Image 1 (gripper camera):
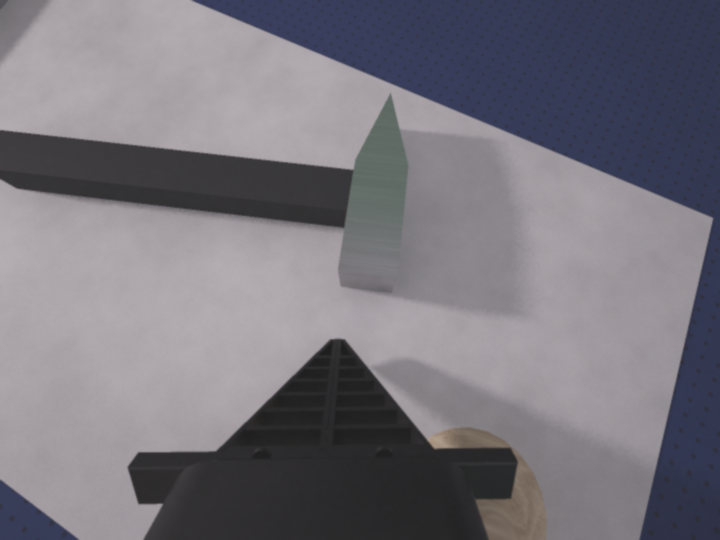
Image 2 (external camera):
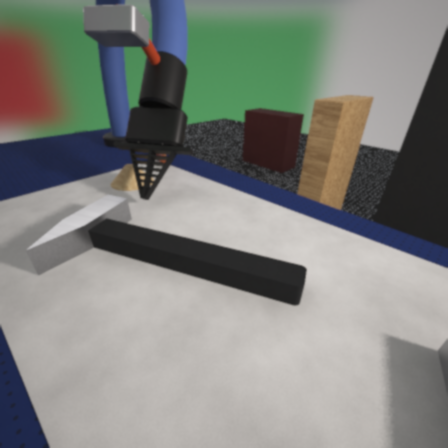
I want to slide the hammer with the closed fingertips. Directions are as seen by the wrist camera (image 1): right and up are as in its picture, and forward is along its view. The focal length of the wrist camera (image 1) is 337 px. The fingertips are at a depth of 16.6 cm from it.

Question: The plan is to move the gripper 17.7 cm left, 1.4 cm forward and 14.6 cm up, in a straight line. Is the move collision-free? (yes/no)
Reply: yes

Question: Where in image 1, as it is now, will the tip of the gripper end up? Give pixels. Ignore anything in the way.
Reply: [7, 68]
